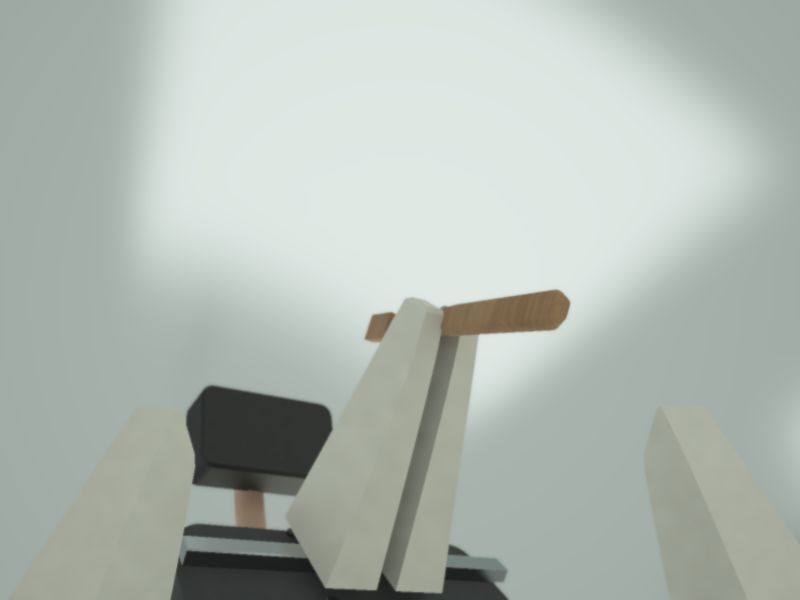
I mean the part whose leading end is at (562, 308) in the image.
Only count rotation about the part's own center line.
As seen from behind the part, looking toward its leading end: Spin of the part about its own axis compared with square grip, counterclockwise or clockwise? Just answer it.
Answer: Counterclockwise
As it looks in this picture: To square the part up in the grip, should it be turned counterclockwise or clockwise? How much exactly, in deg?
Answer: Counterclockwise, 8°
